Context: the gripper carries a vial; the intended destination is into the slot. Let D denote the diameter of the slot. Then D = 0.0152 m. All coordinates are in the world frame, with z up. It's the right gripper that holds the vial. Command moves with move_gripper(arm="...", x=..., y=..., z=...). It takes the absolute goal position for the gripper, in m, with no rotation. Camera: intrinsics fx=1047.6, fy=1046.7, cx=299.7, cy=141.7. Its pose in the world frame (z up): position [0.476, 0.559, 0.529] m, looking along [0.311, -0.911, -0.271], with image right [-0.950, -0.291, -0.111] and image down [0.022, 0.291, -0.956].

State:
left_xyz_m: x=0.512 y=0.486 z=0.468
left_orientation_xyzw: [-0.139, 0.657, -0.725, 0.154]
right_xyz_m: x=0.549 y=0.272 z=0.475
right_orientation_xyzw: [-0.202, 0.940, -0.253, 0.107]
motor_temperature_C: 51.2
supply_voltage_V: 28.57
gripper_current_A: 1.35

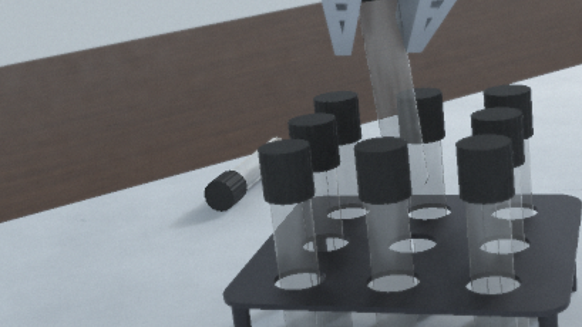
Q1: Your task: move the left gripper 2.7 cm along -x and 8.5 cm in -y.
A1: move_gripper(arm="left", x=0.485, y=0.401, z=0.468)
